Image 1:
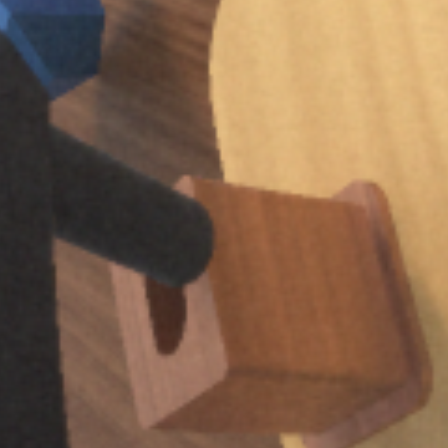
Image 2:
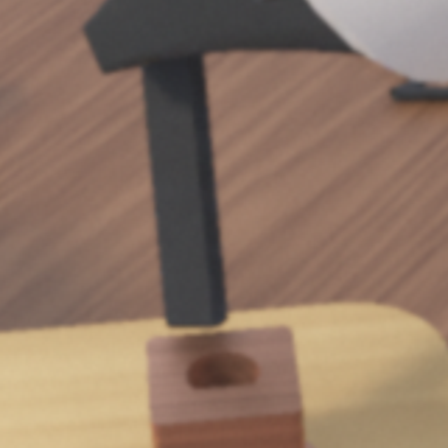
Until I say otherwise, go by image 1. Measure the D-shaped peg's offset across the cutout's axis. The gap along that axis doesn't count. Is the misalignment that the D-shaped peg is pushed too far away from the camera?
No
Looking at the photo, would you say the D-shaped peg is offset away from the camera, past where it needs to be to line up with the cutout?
No
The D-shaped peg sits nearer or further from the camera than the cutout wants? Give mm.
Nearer, 6.0 mm.
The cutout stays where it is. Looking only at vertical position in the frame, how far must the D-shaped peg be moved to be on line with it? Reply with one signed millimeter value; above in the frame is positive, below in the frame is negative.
-5.1 mm
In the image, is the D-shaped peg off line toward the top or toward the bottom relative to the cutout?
Toward the top
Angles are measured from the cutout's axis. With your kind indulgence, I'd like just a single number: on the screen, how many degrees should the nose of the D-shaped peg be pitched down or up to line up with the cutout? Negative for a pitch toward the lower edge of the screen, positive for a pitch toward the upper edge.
+10°
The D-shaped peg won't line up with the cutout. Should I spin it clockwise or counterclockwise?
Spin it 27° counterclockwise.
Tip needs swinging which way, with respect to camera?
Toward the camera.
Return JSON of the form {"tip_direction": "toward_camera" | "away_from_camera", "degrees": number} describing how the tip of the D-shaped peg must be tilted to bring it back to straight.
{"tip_direction": "toward_camera", "degrees": 22}
